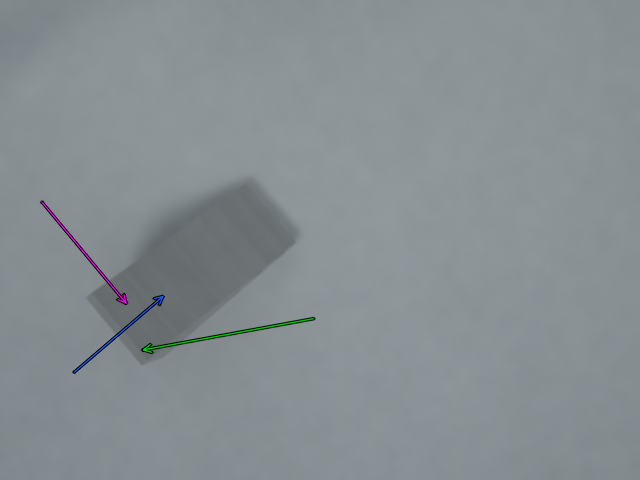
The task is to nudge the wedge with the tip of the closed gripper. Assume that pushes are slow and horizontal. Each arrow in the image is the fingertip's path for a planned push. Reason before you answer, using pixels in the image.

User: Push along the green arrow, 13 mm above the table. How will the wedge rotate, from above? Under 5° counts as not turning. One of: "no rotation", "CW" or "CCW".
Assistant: Center of mass: (182, 284)
Path: (313, 318) to (143, 349)
Looking along the push, its line passes 16 mm left of the center of mass.
Pushing on the left turns it clockwise.
Answer: CW
